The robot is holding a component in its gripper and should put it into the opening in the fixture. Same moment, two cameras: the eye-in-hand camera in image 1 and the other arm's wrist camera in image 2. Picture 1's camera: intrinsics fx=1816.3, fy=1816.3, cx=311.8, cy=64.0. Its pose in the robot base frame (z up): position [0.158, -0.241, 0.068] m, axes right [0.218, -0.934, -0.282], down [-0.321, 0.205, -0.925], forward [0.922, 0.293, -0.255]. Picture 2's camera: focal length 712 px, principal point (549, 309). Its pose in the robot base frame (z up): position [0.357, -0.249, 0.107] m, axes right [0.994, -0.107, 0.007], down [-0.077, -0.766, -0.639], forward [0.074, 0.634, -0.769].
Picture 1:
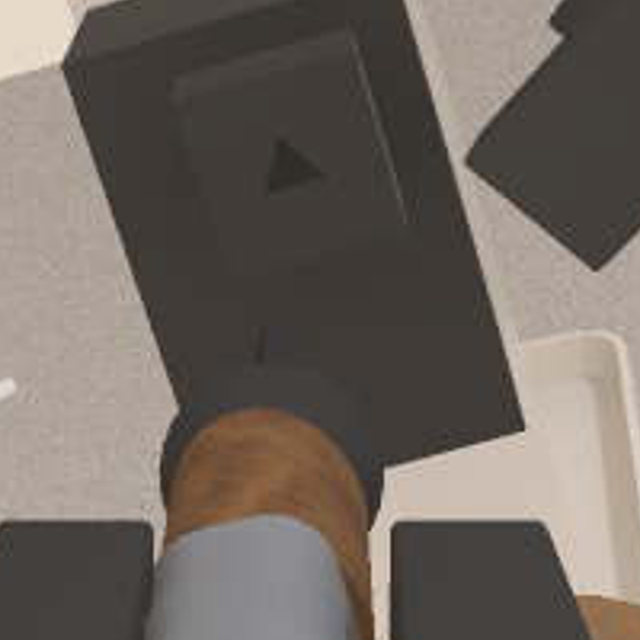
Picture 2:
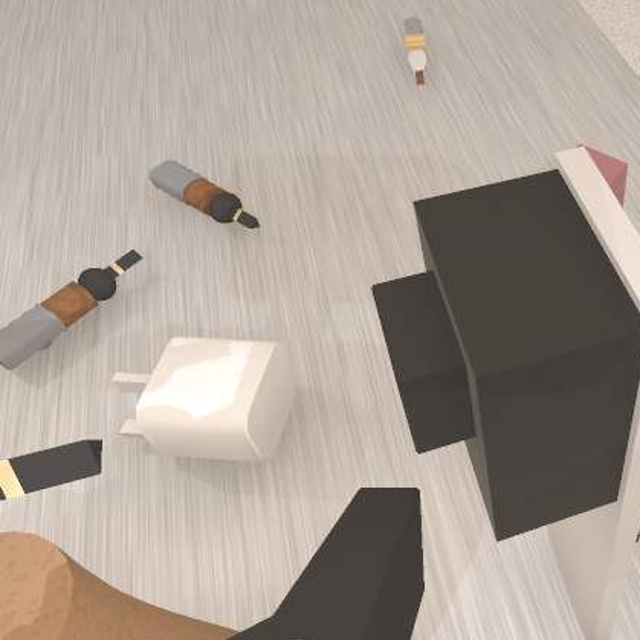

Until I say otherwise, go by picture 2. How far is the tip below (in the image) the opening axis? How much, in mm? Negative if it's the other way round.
-0.5

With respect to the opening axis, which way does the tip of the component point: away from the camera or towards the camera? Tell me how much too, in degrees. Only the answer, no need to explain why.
Away, 2°
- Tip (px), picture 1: (277, 355)
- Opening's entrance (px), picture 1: (290, 169)
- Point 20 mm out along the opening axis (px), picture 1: (289, 233)
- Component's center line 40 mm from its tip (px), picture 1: (265, 596)
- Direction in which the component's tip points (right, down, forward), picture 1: [0.00, -0.23, 0.97]
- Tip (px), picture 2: (96, 450)
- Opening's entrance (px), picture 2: (394, 371)
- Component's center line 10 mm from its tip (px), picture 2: (25, 469)
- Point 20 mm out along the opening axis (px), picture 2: (273, 405)
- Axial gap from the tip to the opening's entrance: 47.0 mm
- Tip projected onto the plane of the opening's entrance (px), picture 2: (393, 368)
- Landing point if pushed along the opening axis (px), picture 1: (281, 177)

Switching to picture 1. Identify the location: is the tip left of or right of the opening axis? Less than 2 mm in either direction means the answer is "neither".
neither

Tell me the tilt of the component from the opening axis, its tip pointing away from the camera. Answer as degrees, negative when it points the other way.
2
